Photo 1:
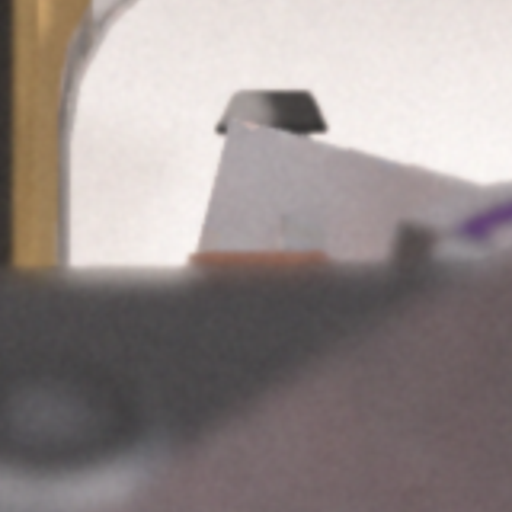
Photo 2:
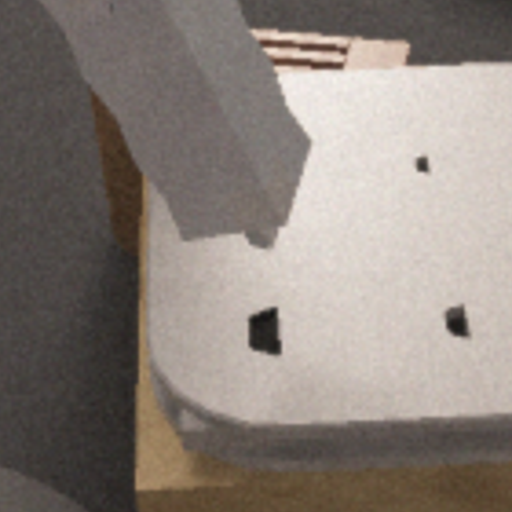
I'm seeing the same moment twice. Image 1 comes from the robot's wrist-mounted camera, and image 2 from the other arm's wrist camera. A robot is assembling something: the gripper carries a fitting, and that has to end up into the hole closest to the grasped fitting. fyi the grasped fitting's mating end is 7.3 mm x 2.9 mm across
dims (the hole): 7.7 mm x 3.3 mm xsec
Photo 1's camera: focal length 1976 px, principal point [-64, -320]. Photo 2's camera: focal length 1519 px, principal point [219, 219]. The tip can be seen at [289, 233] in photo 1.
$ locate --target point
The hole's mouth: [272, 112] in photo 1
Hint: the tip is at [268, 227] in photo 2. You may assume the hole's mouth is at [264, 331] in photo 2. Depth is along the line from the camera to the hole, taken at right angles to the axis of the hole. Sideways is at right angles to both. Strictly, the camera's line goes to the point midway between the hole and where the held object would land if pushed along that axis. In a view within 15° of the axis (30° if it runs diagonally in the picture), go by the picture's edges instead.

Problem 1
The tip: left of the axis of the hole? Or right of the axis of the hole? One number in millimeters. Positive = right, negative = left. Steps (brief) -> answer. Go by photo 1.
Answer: Tip at [289, 233], hole at [272, 112]
Gap along the axis ≈ 15.5 mm
Pushed straight in, it lands at [245, 123]
Its miss has a component of 28.8 px left
Scale that way ≈ 15.08 px/mm
Offset = 28.8 / 15.08 = 1.9 mm
=> -1.9

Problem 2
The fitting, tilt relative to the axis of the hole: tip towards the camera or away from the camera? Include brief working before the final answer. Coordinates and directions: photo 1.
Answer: Tip at [289, 233]
10 mm back along its center line: [325, 252]
If it were straight, that would be at [324, 321]
The difference has a component of 57.1 px towards the camera
At about 16.97 px/mm, that's 57.1 / 16.97 = 3.4 mm
Its back end leans asin(3.4 / 10) = 20° that way, so its tip points away from the camera
=> away

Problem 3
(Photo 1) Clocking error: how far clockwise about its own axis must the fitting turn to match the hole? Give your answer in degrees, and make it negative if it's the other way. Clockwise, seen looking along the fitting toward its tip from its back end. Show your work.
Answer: Across its tip, its midline runs from [283, 258] to [295, 208]
Matched to the hole, that would run from [290, 259] to [288, 207]
So it's rolled about 17° clockwise
=> -17

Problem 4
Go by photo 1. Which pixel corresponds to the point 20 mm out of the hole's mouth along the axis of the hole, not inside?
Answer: [336, 259]

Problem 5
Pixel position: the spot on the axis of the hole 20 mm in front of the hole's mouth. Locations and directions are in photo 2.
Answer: [258, 179]

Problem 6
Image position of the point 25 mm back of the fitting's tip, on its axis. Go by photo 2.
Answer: [156, 25]

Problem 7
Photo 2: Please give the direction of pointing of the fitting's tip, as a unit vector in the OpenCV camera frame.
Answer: [0.41, 0.71, 0.57]

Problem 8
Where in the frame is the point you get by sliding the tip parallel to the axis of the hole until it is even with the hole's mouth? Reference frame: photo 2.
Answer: [271, 343]

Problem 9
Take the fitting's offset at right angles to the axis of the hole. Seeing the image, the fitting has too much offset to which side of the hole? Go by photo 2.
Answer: The right

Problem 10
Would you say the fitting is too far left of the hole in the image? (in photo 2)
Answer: No
